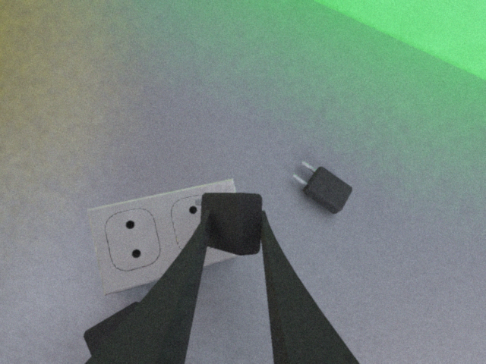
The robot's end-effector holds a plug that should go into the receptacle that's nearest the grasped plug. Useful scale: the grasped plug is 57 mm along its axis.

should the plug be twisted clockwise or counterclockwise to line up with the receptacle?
counterclockwise
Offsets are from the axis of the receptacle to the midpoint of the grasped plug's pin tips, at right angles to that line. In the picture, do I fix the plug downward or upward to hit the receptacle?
Fix it downward in the picture.
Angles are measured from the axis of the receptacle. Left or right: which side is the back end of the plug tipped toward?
Right
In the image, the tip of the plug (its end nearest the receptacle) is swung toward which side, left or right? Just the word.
left
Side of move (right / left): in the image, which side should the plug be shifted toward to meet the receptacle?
Right
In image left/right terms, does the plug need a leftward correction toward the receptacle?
No
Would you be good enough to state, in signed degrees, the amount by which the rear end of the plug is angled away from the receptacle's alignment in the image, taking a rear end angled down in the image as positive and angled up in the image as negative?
+5°
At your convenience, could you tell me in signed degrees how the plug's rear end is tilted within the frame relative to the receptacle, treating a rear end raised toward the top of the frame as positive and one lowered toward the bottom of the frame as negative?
-5°
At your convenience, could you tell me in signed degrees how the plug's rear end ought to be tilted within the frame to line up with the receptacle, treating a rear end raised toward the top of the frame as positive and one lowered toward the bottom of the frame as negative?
+5°
